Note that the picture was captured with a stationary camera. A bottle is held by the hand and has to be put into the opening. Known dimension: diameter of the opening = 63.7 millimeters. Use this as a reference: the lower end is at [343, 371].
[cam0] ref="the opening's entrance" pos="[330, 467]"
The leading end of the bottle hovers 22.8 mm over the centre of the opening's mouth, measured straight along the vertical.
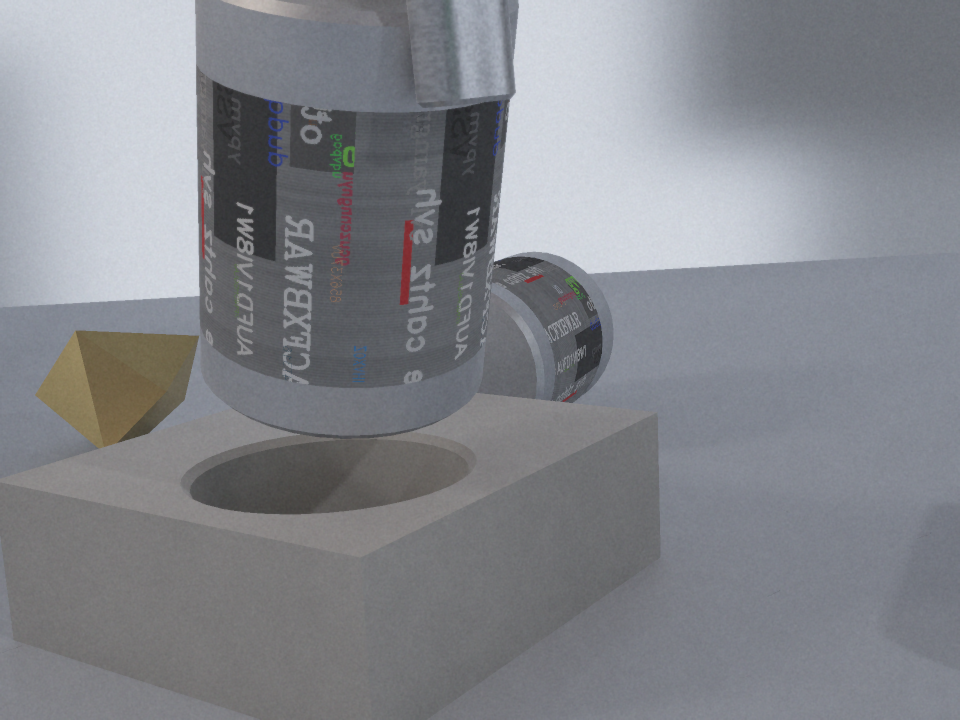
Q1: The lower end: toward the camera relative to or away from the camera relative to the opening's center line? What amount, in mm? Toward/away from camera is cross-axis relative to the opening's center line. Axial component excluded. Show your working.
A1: Lower end at [343, 371], opening at [330, 467]
Gap along the axis ≈ 22.8 mm
Pushed straight in, it lands at [350, 469]
Its miss has a component of 3.7 px toward the camera
Scale that way ≈ 1.2 px/mm
Offset = 3.7 / 1.2 = 3.1 mm
=> toward, 3.1 mm
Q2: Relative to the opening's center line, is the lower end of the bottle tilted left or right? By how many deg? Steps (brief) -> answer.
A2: Lower end at [343, 371]
50 mm back along its center line: [352, 157]
If it were straight, that would be at [327, 146]
The difference has a component of 23.0 px right
At about 4.75 px/mm, that's 23.0 / 4.75 = 4.8 mm
Its back end leans asin(4.8 / 50) = 6° that way, so its lower end points left
=> left, 6°
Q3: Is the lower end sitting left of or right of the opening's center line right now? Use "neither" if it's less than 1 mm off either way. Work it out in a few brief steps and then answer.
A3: Lower end at [343, 371], opening at [330, 467]
Gap along the axis ≈ 22.8 mm
Pushed straight in, it lands at [350, 469]
Its miss has a component of 19.4 px right
Scale that way ≈ 4.4 px/mm
Offset = 19.4 / 4.4 = 4.4 mm
=> right
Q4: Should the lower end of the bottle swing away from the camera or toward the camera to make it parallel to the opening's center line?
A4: toward
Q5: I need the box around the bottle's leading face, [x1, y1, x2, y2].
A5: [211, 316, 472, 438]
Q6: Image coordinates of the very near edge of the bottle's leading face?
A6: [344, 438]
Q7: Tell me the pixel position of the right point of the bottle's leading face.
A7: [471, 373]
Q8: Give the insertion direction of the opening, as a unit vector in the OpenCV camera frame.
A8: [0.05, 0.98, 0.20]
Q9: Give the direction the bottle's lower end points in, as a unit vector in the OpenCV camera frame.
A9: [-0.09, 0.89, 0.45]
